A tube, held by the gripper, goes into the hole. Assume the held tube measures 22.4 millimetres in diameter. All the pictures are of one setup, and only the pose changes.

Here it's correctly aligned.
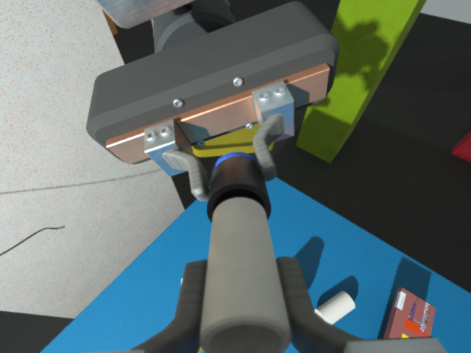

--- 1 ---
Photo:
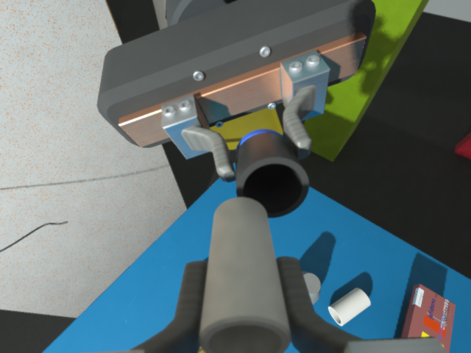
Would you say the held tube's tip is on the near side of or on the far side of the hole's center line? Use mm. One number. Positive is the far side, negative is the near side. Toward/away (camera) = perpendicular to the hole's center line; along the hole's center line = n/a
11.7
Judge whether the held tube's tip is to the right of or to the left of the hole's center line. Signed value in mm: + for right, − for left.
-14.5
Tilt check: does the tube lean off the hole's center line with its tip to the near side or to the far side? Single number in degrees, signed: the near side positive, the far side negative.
0
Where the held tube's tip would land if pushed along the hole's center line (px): [240, 218]

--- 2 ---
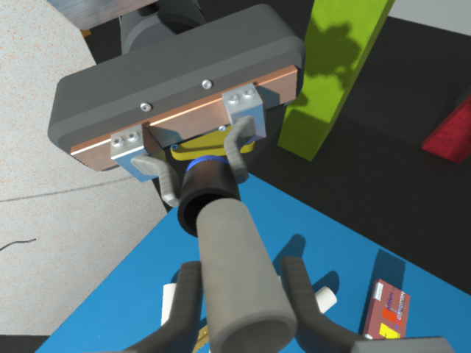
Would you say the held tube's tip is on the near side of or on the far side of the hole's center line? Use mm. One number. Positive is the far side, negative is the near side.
-0.4
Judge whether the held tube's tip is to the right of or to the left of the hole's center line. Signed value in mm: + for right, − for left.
5.4
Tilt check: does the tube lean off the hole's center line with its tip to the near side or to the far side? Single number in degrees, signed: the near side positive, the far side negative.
0
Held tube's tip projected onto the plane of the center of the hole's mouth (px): [223, 214]

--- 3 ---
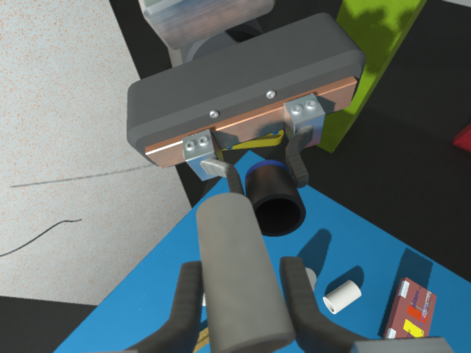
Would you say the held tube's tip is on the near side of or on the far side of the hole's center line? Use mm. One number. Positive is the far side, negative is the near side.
-18.5
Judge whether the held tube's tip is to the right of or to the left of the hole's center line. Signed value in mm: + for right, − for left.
-22.6
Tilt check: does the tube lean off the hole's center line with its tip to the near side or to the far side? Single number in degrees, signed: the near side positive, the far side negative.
12
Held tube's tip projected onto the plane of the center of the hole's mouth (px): [225, 192]

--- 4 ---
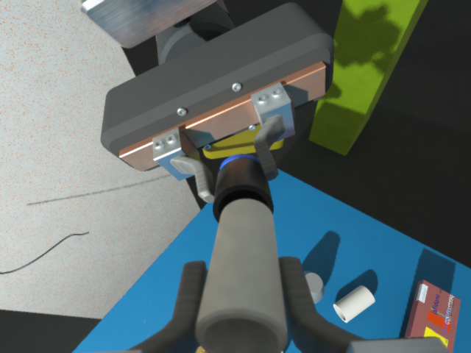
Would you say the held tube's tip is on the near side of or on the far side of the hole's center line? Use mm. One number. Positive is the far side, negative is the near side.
-2.1
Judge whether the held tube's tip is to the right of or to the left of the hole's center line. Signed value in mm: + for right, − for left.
1.4
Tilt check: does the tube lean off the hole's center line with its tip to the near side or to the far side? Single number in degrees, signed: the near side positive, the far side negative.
-4
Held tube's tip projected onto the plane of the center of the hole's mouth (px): [246, 206]

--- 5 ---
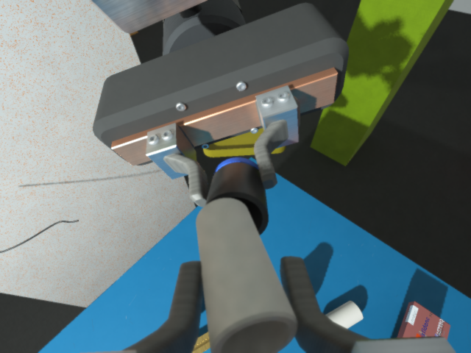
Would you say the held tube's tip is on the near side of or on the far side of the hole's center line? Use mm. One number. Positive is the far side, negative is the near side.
-1.4
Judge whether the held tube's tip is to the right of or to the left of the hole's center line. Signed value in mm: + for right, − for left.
-5.1
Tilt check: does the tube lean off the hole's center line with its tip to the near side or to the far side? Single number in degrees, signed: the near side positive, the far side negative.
-2
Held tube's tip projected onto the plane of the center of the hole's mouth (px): [223, 215]

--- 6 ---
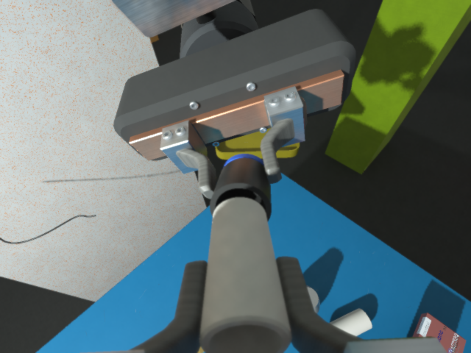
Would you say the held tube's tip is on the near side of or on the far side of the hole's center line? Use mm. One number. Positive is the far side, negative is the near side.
-1.9
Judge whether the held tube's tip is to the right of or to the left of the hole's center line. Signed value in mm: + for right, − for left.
0.3
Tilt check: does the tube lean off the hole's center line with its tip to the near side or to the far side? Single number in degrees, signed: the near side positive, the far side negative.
0
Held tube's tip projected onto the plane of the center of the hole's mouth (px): [241, 206]

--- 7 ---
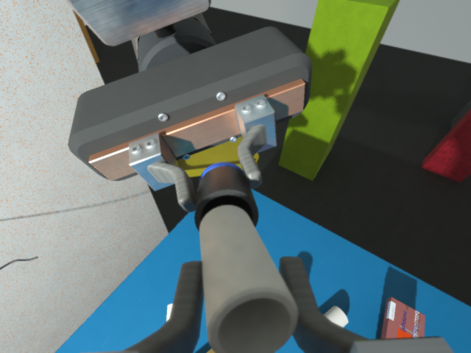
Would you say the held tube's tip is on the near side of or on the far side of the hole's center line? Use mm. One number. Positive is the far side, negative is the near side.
2.5
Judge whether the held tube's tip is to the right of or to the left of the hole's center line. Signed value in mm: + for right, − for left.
-1.0
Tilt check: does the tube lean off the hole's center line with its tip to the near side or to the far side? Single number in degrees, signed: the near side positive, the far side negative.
-7
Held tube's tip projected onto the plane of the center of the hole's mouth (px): [225, 222]
